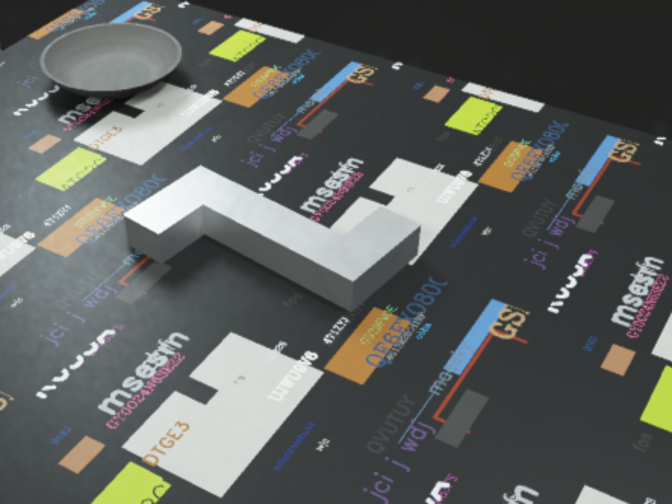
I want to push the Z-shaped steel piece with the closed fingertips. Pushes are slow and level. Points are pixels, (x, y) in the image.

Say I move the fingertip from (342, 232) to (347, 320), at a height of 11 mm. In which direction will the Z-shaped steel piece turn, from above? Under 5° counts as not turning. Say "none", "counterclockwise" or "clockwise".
clockwise
